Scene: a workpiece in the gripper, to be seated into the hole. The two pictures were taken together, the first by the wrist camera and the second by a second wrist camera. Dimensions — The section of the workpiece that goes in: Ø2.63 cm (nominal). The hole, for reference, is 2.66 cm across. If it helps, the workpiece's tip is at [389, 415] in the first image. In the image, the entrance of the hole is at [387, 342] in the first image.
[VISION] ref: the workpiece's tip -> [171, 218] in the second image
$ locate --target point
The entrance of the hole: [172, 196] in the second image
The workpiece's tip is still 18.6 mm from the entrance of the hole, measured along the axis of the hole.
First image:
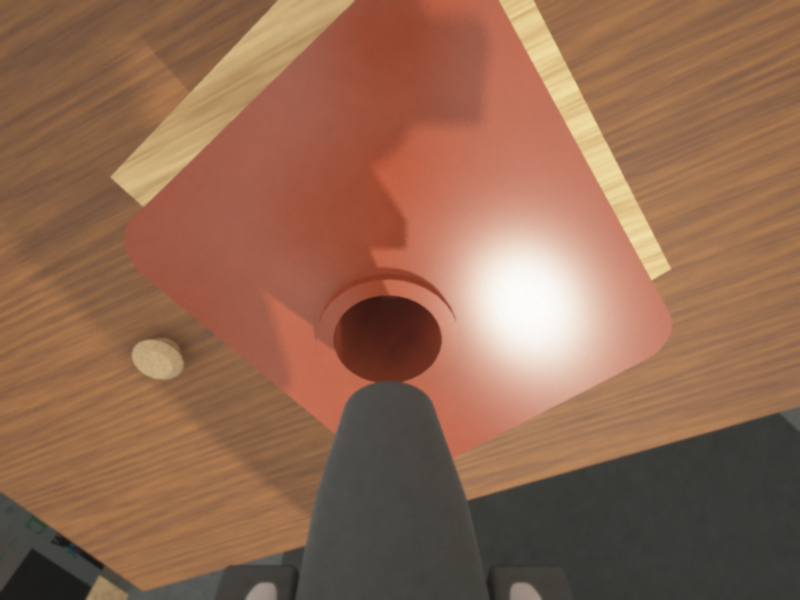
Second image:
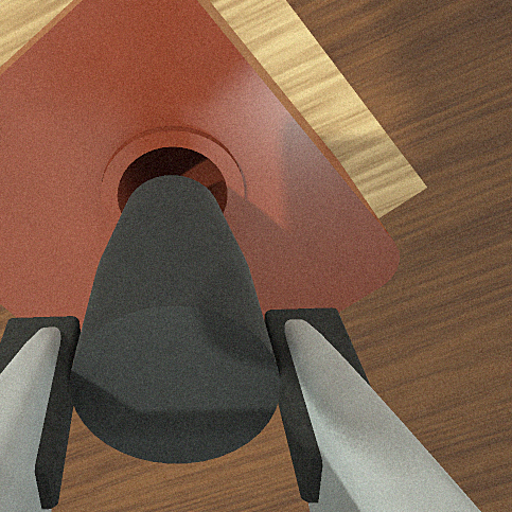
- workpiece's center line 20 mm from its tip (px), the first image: [390, 503]
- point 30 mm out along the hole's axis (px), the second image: [175, 275]
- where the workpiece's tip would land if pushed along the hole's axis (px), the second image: [170, 175]
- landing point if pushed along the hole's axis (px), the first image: [389, 360]
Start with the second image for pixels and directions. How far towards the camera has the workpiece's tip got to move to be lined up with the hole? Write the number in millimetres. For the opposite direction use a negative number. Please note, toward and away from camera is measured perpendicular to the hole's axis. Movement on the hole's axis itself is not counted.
-5.7
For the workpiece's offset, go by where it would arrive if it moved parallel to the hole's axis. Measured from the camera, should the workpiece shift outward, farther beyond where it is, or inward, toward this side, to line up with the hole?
Outward
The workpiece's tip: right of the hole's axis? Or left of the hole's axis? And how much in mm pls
0.3 mm left
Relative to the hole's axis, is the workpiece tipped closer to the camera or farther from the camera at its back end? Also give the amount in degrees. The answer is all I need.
1° closer
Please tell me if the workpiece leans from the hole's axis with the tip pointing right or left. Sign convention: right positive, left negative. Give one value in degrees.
1
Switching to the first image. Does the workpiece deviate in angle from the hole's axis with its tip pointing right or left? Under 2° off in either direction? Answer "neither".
neither
